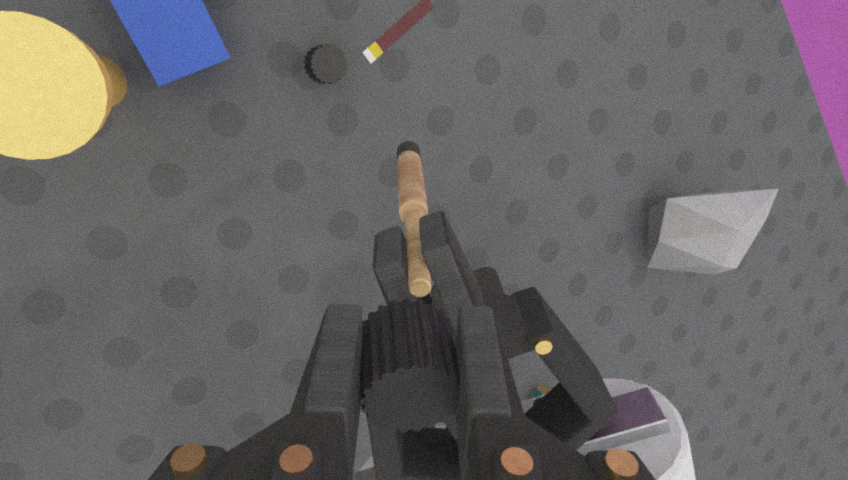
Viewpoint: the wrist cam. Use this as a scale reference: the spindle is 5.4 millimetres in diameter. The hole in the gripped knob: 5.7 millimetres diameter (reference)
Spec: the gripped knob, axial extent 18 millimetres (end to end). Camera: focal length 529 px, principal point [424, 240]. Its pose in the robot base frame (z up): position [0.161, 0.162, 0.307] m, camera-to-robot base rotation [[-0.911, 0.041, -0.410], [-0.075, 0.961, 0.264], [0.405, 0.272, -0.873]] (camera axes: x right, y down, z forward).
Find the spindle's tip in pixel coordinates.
[420, 288]

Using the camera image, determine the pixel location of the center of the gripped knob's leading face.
[405, 332]

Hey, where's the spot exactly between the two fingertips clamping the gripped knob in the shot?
[409, 342]

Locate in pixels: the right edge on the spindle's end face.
[429, 288]

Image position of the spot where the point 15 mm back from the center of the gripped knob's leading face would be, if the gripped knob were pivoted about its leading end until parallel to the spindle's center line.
[406, 381]

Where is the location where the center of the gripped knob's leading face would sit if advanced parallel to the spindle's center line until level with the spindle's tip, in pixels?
[403, 298]

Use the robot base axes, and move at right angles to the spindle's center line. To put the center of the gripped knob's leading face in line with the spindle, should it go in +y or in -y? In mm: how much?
-y, 3.0 mm

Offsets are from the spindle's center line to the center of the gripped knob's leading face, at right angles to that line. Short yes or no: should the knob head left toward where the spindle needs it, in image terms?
No

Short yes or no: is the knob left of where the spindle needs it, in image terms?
Yes

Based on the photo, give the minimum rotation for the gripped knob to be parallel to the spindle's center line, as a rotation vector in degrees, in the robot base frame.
[6, 4, -3]

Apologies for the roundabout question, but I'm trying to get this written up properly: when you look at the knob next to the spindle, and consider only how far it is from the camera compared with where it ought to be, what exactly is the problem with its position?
It's too far from the camera

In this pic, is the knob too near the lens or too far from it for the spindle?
Too far

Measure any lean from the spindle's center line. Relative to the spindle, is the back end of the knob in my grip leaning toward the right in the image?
Yes

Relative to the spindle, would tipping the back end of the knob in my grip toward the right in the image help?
No

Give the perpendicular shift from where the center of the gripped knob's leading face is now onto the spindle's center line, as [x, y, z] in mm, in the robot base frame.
[-3.2, -3.0, 1.9]

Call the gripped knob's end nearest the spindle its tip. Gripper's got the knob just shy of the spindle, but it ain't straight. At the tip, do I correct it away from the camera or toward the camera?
Away

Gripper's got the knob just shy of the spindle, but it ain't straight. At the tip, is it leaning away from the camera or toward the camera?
Toward

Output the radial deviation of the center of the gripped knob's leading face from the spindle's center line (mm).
4.8 mm
